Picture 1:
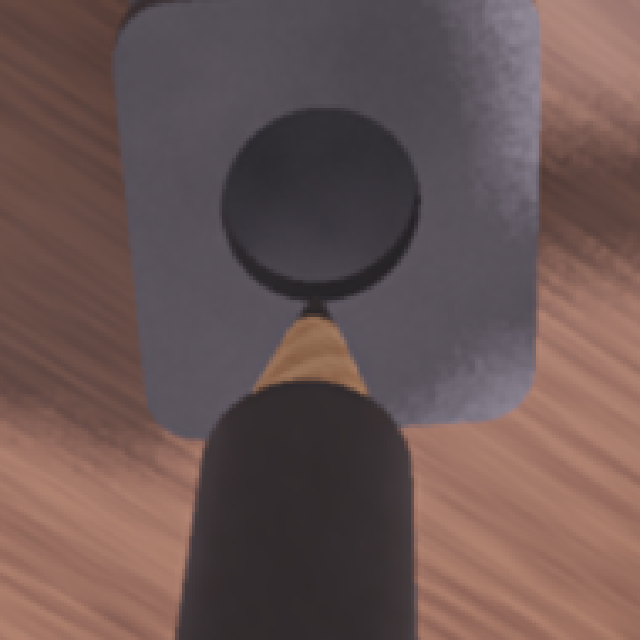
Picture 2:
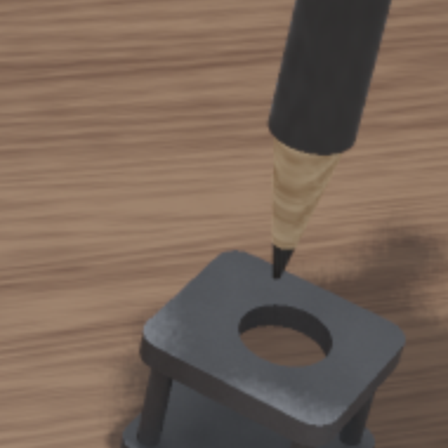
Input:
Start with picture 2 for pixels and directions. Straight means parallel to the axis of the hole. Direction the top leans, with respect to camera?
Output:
Away from the camera.
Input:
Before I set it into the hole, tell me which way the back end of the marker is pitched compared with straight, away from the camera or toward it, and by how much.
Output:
Away from the camera by 3°
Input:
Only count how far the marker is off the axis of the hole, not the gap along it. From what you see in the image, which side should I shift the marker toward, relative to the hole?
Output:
The right
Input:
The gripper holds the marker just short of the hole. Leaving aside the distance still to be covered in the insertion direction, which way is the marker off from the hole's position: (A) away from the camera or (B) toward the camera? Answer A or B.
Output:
A
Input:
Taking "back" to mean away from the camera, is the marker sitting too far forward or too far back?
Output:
too far back
